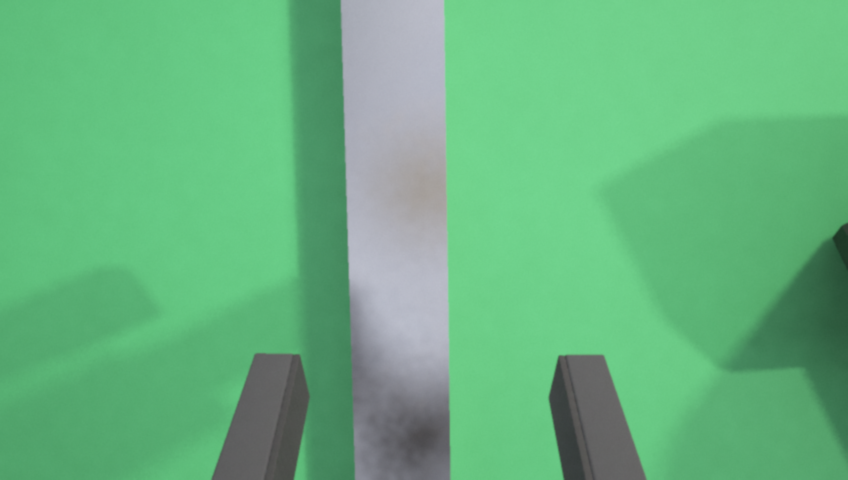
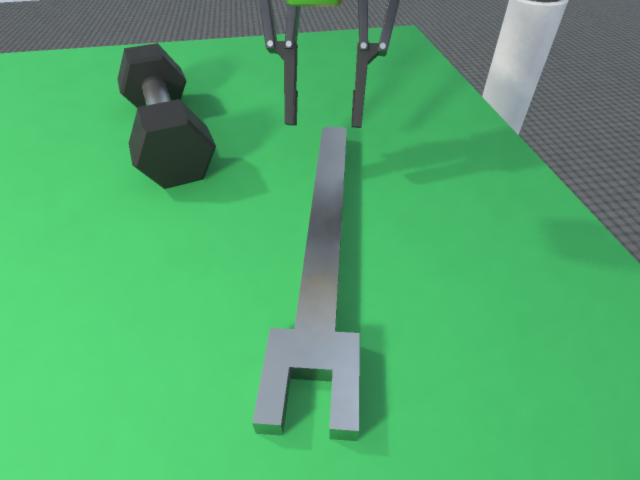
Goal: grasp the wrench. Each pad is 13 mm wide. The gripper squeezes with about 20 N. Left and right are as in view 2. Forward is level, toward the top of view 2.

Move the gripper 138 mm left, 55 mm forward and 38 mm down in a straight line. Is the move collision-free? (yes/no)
no
